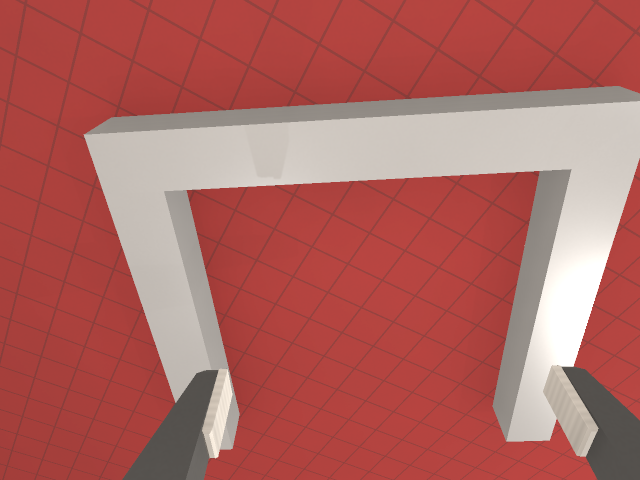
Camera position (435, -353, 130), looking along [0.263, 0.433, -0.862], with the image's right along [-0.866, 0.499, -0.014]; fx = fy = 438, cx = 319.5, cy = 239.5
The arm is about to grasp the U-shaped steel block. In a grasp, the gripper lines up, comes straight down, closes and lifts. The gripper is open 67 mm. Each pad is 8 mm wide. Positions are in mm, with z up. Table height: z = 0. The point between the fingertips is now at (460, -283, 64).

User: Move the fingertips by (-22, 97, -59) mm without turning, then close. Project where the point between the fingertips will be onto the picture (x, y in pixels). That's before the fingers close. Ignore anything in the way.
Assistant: (519, 394)

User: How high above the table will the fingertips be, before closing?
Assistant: 5 mm

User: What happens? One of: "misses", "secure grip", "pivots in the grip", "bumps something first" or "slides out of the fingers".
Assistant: pivots in the grip
